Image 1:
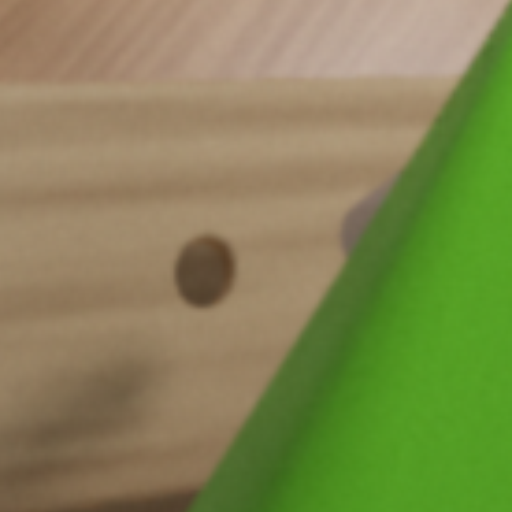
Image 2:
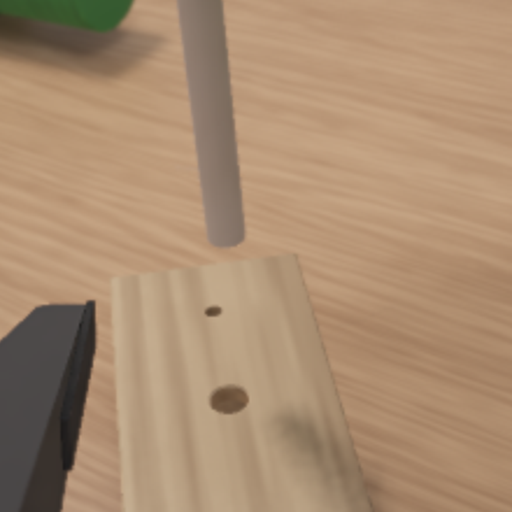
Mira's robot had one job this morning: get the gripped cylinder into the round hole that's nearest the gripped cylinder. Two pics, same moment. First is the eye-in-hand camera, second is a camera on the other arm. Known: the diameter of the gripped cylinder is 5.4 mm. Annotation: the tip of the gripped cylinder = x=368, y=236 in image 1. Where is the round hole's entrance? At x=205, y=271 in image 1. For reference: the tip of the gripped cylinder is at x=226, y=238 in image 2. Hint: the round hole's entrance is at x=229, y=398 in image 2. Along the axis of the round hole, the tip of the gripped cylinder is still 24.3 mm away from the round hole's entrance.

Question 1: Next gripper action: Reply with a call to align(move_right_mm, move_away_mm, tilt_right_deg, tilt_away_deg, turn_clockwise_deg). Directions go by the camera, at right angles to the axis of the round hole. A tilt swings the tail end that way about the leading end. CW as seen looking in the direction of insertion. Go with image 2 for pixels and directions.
align(-2.0, -6.1, 1, 3, 0)
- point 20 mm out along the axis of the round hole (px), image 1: x=282, y=221
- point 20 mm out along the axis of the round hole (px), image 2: x=217, y=291
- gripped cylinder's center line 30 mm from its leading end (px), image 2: x=203, y=37
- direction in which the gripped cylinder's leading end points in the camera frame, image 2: [0.07, 0.76, 0.65]
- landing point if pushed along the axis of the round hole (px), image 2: x=239, y=370
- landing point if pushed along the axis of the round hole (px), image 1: x=266, y=294
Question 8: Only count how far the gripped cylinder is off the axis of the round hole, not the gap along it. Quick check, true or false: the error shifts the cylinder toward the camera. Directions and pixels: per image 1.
False
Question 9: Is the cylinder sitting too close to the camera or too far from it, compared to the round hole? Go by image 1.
Too far
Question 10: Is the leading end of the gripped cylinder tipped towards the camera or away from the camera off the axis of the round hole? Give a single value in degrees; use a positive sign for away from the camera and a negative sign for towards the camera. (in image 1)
2
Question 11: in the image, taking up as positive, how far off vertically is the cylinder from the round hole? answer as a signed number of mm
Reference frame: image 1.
-4.5 mm
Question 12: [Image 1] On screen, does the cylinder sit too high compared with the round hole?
No
